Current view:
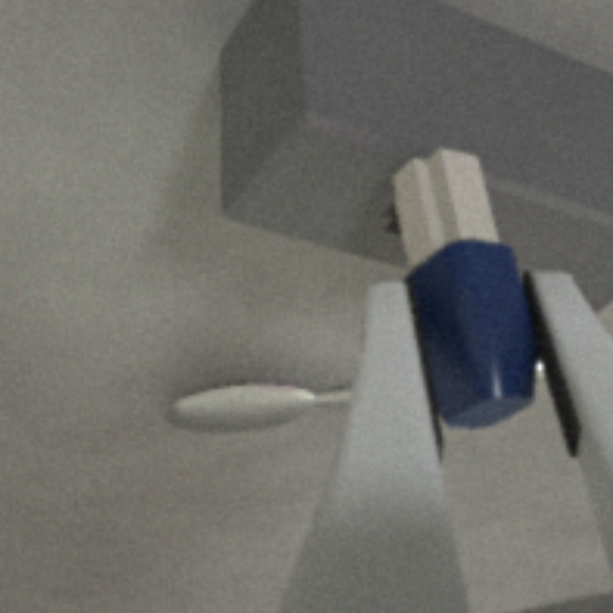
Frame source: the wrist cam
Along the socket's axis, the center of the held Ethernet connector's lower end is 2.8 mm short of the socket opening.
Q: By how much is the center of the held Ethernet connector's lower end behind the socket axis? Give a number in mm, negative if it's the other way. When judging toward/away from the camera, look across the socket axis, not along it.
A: -13.6
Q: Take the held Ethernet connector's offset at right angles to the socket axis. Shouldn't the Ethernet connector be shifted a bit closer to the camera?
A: No
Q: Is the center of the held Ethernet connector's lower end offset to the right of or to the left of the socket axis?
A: Right
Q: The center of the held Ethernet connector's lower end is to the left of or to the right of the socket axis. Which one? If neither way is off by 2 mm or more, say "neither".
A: Right
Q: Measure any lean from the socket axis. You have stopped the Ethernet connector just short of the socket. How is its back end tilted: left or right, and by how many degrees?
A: Right, 4°
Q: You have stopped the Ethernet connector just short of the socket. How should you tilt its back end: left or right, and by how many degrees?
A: Left, 4°
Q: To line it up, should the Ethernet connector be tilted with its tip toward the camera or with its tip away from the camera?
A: Tilt it 7° with its tip away from the camera.
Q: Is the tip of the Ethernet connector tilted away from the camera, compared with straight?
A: No
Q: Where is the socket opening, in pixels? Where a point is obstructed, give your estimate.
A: [422, 214]
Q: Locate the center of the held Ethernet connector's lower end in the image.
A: [434, 172]
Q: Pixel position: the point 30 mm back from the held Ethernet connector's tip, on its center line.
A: [478, 367]
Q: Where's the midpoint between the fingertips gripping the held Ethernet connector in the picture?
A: [467, 288]
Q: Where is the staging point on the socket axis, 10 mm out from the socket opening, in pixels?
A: [430, 268]
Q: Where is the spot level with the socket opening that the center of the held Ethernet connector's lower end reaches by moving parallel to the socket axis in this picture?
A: [431, 157]
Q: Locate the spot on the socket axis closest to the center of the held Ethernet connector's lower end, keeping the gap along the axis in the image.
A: [425, 229]
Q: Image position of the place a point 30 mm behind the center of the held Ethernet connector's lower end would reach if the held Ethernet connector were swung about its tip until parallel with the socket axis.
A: [461, 358]
